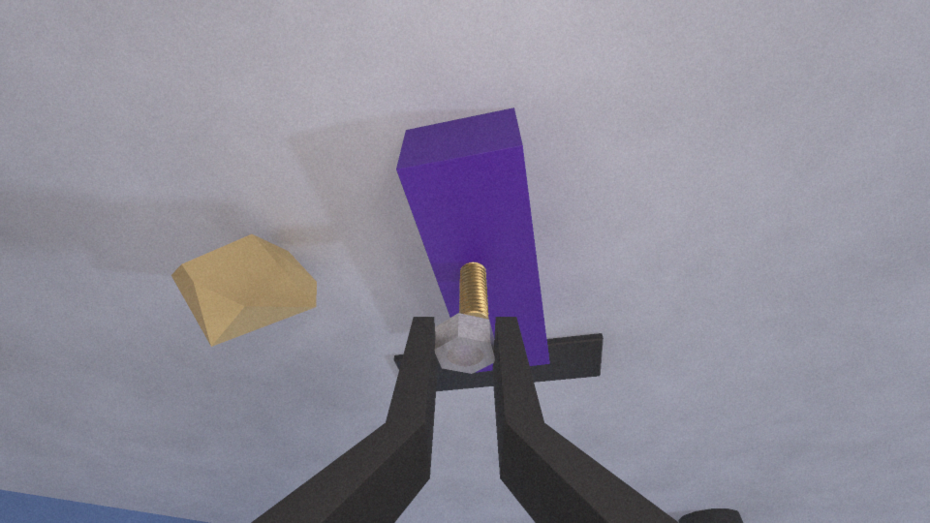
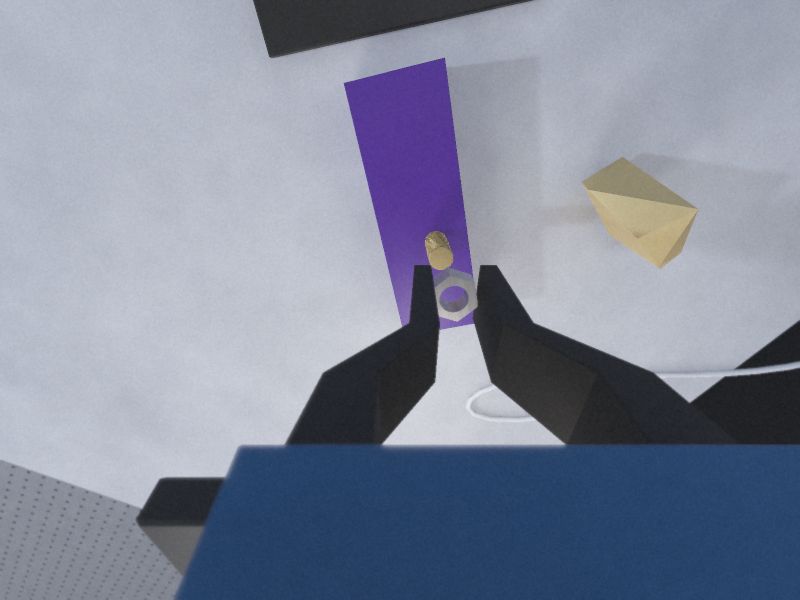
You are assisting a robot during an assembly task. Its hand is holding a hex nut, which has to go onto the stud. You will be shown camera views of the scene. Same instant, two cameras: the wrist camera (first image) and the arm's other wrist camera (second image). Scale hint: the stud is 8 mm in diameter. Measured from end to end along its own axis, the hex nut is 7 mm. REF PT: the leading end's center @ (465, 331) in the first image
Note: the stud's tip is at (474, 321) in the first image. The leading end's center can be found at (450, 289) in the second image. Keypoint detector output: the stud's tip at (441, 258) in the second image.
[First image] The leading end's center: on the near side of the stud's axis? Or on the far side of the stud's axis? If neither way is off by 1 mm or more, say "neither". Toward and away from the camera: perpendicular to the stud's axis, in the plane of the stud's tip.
Near side
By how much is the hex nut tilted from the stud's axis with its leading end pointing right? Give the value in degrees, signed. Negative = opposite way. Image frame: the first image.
0
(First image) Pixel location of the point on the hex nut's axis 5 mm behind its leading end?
(465, 349)
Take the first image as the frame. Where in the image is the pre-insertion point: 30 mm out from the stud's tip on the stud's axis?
(476, 432)
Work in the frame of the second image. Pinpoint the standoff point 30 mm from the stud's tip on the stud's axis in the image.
(454, 301)
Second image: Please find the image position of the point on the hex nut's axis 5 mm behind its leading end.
(453, 296)
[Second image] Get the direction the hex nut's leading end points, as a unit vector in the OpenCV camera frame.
[0.00, -0.44, 0.90]
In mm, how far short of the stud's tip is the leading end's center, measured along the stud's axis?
8.6 mm
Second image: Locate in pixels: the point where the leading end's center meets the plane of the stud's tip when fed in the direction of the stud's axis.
(447, 278)
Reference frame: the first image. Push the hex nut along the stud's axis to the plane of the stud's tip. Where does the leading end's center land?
(465, 304)
